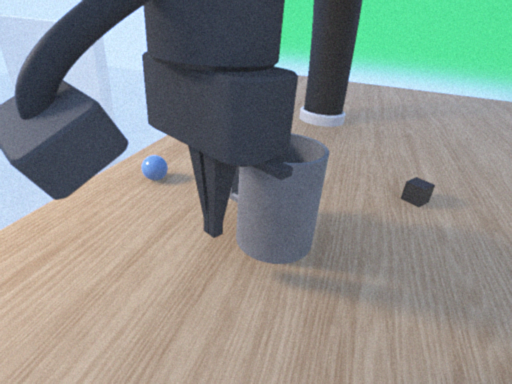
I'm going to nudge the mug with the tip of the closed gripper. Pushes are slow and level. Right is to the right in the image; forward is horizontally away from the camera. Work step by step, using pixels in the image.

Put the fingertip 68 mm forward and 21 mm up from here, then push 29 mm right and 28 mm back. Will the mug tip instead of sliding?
Center of mass: [272, 198]
Path: [221, 169] to [252, 185]
The push is 57 mm up, and the edge of the base is 42 mm past the center of mass.
Tipping takes table friction over about 0.7, and most tables have less.
Answer: No
